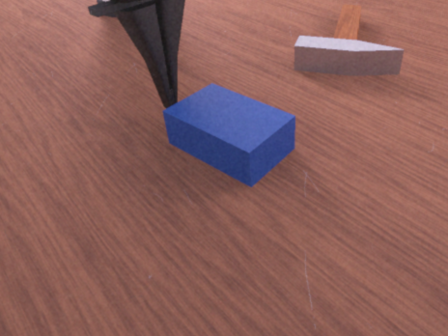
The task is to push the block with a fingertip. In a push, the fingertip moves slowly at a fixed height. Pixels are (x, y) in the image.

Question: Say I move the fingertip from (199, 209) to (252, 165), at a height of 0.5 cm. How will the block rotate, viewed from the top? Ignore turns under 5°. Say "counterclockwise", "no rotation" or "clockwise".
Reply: counterclockwise
